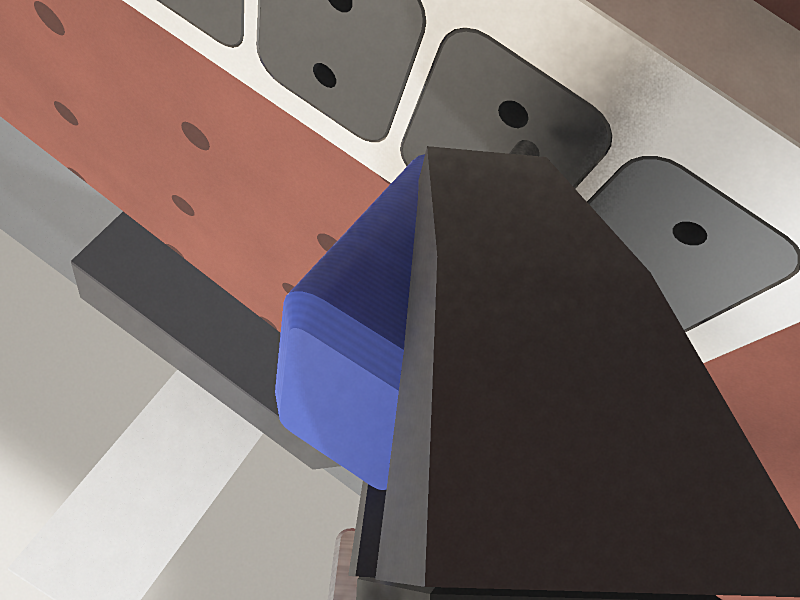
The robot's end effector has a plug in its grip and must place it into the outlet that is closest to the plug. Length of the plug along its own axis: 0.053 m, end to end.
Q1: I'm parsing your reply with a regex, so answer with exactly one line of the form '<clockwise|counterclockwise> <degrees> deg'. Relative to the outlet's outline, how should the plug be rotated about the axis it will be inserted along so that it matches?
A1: clockwise 8 deg
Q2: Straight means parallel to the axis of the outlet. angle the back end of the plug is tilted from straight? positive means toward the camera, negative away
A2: +9°
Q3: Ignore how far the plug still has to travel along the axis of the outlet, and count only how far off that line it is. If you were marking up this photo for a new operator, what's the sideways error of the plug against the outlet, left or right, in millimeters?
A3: Right, 7 mm
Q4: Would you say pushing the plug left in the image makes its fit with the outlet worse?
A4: No
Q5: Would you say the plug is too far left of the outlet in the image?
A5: No
